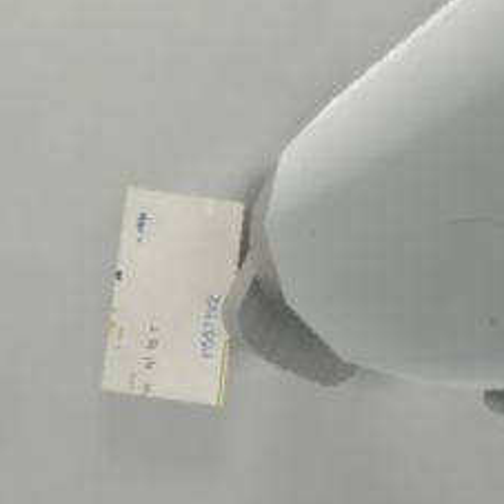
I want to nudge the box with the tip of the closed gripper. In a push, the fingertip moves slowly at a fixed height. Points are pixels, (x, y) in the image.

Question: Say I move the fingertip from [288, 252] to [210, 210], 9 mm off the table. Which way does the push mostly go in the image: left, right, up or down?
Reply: left

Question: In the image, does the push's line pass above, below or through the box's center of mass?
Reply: Above it

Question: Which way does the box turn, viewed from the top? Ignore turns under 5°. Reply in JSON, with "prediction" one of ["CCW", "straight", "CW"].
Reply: {"prediction": "CCW"}
